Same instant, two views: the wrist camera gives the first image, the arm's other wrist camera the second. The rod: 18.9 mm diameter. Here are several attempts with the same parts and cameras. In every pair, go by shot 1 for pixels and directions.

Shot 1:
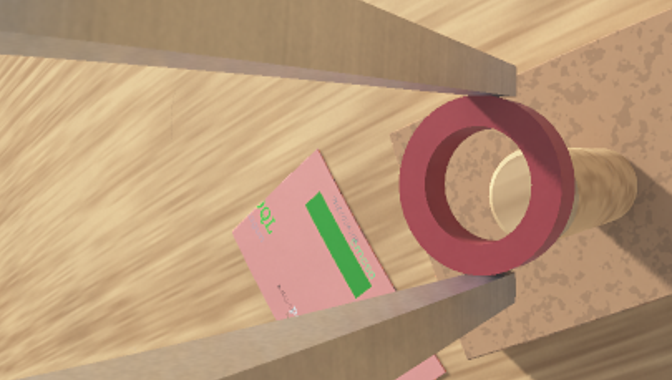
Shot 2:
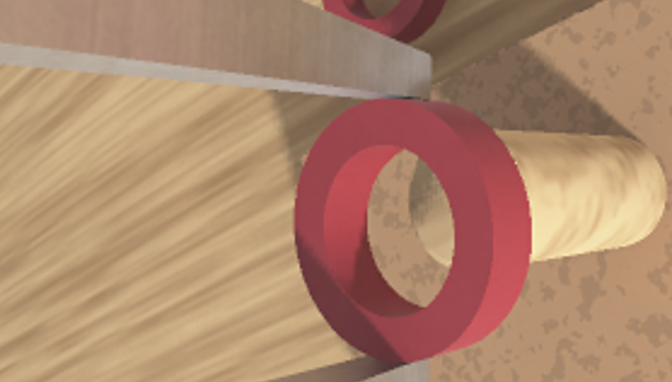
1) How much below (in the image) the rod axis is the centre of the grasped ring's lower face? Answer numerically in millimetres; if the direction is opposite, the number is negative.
-3.1
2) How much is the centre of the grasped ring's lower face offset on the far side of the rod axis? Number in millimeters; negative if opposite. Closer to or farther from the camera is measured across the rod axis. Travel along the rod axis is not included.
2.2

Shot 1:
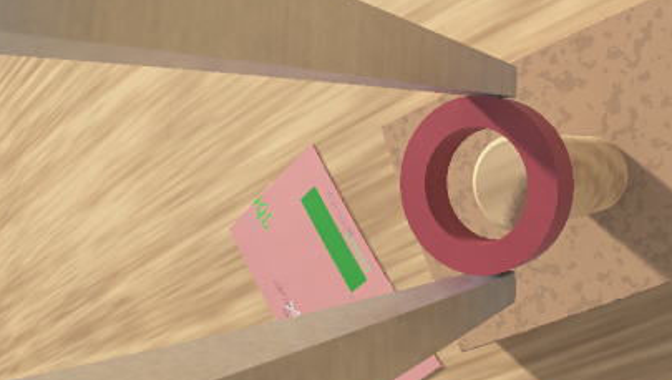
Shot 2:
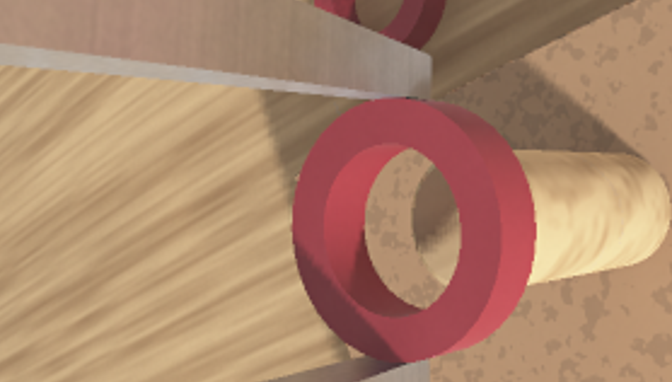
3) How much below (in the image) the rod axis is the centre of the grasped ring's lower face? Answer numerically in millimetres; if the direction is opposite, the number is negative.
-0.4
